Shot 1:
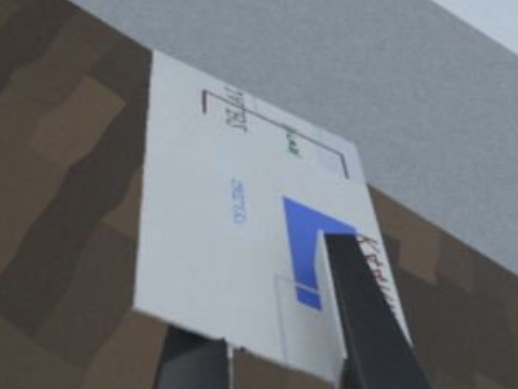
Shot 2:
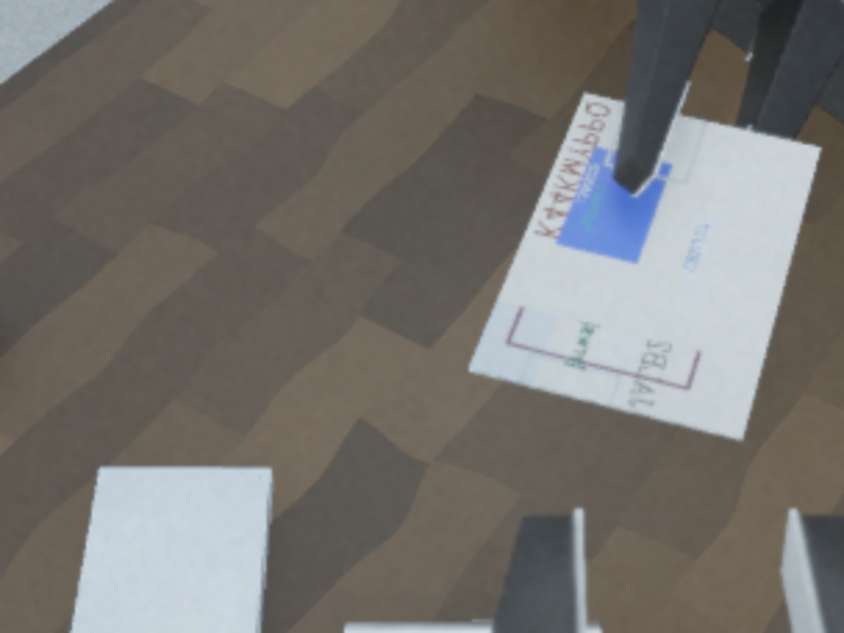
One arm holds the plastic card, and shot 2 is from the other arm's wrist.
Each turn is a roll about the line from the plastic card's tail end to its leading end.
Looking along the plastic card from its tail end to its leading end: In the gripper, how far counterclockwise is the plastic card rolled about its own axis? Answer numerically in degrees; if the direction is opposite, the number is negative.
-27
